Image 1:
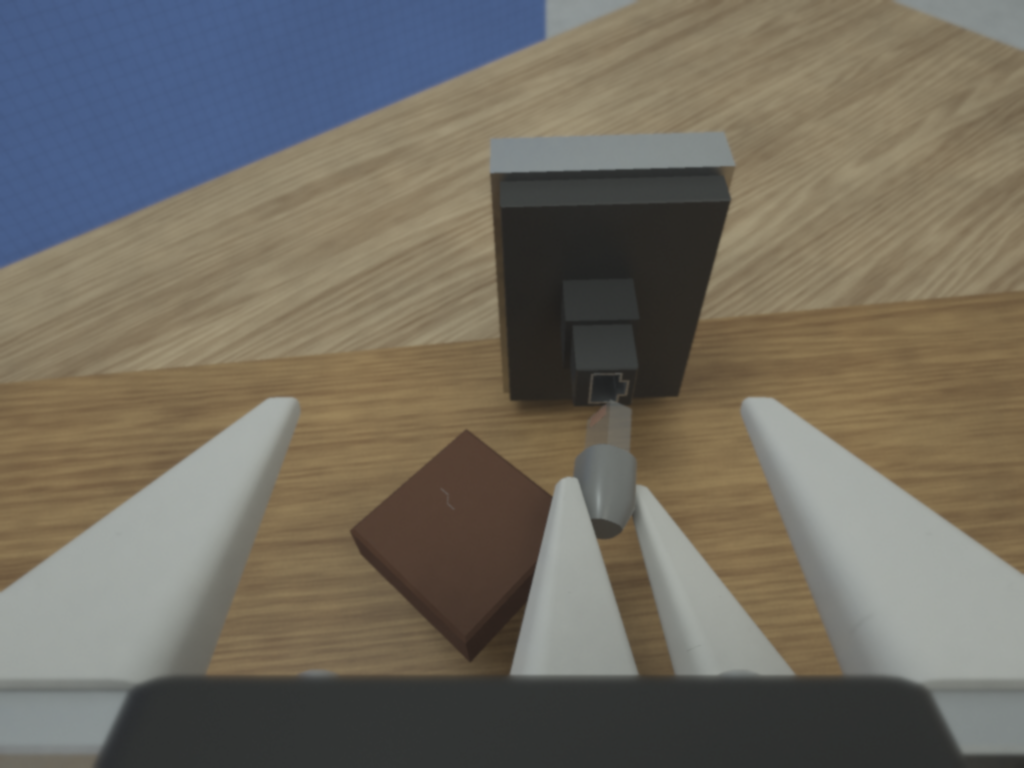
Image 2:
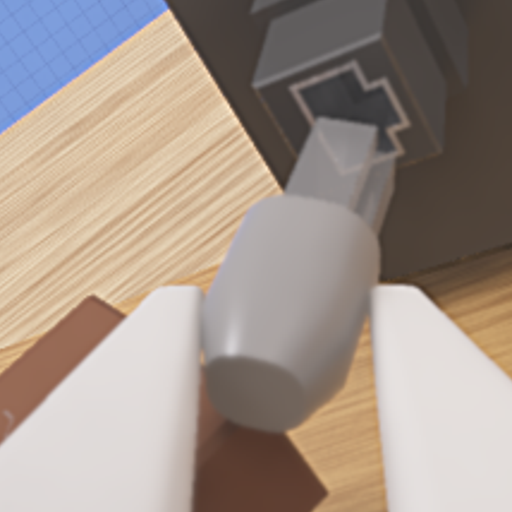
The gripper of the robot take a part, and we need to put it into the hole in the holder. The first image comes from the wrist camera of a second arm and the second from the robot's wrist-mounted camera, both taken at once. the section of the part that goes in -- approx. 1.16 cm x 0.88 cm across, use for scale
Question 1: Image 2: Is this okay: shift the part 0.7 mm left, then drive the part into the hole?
Not yet. Tilt the part's back end 8° right and 4° to the near side, pivoting on its tip. Twist it 28° counterclockwise, as seen from its back end. Then make that move, and push it straight in.
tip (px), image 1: (609, 413)
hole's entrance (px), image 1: (604, 388)
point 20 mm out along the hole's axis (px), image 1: (611, 449)
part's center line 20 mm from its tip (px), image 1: (604, 477)
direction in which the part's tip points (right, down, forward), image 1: [0.15, -0.77, 0.62]
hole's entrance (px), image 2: (347, 120)
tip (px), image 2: (346, 163)
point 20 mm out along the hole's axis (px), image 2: (329, 225)
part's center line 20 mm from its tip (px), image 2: (298, 284)
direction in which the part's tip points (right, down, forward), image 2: [0.29, -0.66, 0.69]
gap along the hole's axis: 8.3 mm
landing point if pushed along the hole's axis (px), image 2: (353, 122)
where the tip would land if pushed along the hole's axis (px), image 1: (606, 389)

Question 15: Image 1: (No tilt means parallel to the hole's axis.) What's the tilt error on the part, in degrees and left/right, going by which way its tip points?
9° right

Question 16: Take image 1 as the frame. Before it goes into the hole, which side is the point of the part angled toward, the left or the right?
It's angled toward the right.

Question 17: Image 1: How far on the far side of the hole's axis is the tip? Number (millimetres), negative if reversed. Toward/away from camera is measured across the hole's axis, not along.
0.6

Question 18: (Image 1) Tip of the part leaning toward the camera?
No
